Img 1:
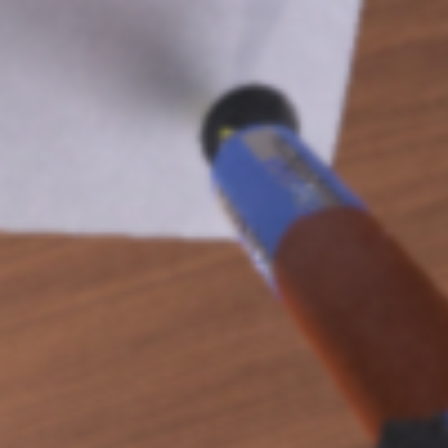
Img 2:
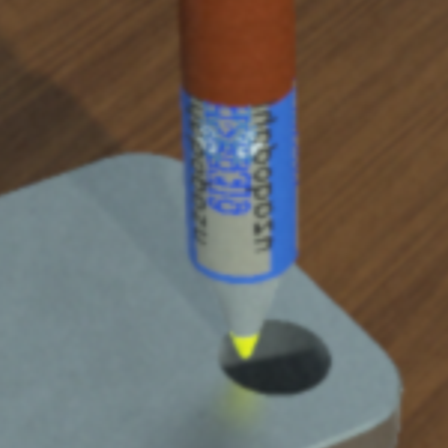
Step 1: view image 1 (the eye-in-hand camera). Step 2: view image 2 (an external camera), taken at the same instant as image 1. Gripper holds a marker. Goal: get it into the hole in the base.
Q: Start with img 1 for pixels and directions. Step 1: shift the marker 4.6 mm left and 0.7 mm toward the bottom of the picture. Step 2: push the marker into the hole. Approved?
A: Not yet. That move goes the wrong way. Tilt the marker's rear end 3° right and 3° toward the bottom of the picture, pivoting on its leading end. Shift the marker 4.6 mm right and 0.7 mm toward the bottom of the picture. Then guide it straight in.
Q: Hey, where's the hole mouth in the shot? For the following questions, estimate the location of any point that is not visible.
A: [250, 134]
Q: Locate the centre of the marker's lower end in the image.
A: [227, 133]
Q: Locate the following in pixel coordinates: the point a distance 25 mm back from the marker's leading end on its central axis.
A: [277, 195]
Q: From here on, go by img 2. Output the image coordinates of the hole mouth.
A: [274, 357]
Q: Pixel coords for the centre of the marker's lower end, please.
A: [244, 353]
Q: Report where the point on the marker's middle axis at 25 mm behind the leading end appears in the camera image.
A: [241, 211]
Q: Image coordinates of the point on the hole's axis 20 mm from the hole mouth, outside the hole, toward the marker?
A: [283, 245]
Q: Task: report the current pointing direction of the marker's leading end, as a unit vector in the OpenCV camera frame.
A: [0.09, 0.84, 0.53]
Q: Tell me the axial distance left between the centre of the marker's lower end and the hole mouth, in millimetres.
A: 2.3 mm
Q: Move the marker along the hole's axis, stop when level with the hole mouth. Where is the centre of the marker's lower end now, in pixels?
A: [244, 365]
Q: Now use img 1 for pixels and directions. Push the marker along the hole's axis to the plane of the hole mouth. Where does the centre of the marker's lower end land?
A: [222, 128]
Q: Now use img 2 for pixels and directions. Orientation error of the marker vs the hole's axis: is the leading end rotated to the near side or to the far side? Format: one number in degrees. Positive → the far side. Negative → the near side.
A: 0
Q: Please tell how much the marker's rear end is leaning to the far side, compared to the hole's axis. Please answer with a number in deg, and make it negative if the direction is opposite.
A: 0
